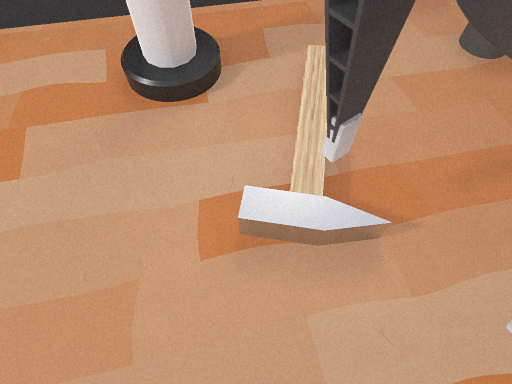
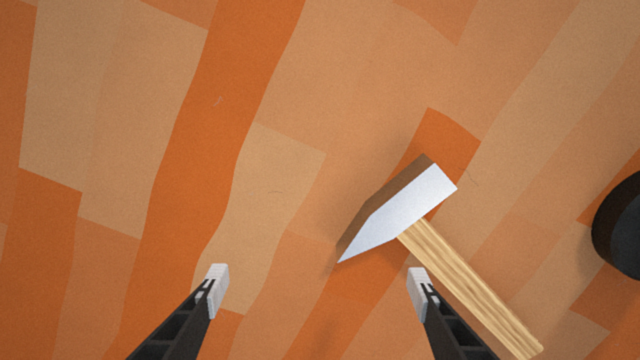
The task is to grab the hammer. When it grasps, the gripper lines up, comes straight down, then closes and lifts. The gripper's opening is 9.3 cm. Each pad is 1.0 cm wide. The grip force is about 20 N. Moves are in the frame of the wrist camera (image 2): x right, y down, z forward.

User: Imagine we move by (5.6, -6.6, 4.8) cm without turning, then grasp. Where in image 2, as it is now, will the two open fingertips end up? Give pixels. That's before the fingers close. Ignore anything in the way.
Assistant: (332, 154) and (469, 156)

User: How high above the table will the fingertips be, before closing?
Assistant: 0.6 cm

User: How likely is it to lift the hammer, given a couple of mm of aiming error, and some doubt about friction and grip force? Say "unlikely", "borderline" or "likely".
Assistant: unlikely
